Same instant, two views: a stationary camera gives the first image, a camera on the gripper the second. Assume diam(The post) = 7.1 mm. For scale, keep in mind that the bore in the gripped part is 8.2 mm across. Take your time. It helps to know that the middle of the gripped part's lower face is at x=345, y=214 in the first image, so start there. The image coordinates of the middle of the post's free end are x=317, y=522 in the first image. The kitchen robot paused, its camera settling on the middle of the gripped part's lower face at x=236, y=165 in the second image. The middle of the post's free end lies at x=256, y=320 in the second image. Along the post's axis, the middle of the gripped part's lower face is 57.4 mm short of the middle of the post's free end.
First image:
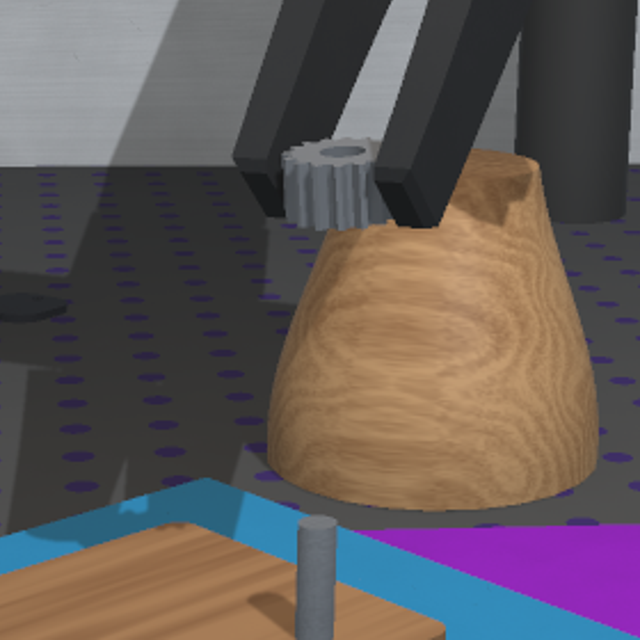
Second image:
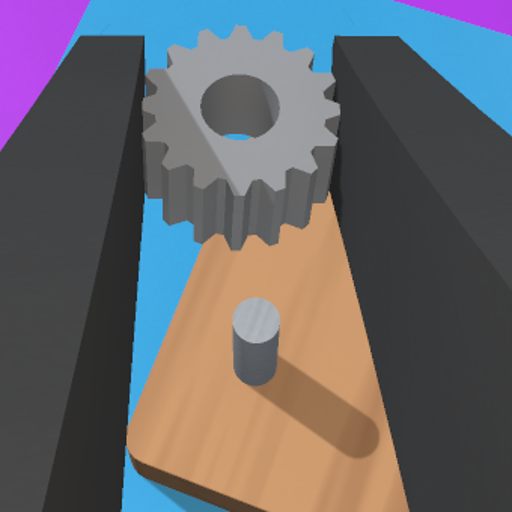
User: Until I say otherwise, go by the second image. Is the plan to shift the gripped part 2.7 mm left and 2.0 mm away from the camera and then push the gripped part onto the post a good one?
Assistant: Not yet. That move goes the wrong way. Tilt the gripped part's tail end 6° towards the camera, pivoting on its leading end. Shift the gripped part 2.7 mm right and 2.0 mm away from the camera. Then push it straight on.
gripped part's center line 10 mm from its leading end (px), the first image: x=343, y=160
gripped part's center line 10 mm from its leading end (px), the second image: x=239, y=115
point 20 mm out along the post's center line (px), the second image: x=257, y=271
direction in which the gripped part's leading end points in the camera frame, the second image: [0.00, 0.57, 0.82]
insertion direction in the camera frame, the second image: [0.04, 0.49, 0.87]
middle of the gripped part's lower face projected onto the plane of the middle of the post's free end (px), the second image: x=237, y=332
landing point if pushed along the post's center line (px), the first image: x=336, y=521
